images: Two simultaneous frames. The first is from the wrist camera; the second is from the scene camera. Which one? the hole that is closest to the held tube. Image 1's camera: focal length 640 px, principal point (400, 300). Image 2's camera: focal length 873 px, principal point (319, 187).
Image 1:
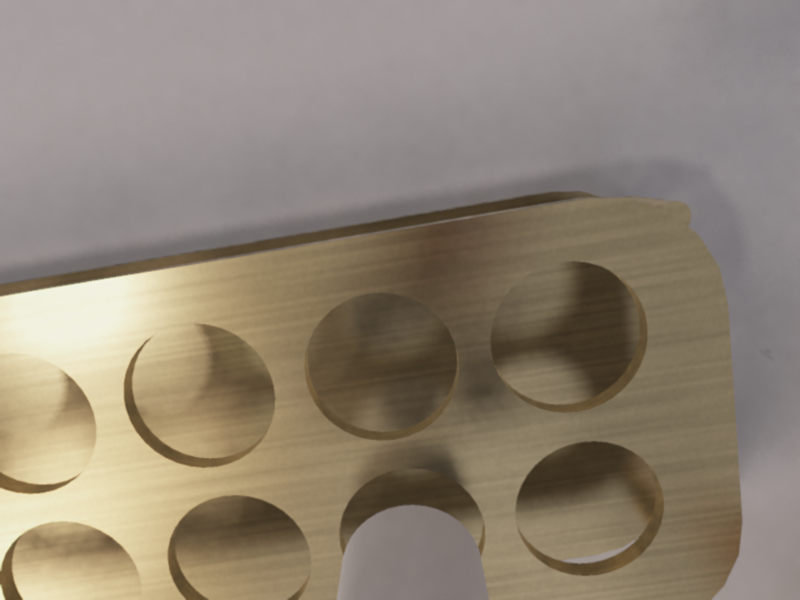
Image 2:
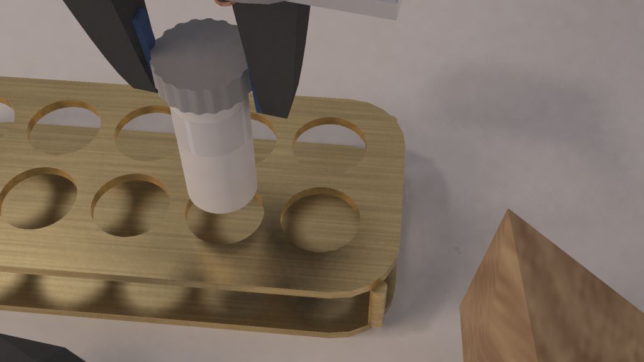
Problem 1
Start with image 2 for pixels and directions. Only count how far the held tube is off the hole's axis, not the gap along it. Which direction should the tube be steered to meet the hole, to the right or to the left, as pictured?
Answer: It should be steered to the left.
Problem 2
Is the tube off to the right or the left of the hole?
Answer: It's off to the right.
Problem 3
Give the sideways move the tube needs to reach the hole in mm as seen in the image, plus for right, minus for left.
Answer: -1 mm
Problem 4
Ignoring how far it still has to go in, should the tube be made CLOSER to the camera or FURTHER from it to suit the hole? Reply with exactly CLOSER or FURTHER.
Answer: CLOSER
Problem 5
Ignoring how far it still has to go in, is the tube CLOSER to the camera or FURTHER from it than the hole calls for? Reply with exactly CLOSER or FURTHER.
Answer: FURTHER
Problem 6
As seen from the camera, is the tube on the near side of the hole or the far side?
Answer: far
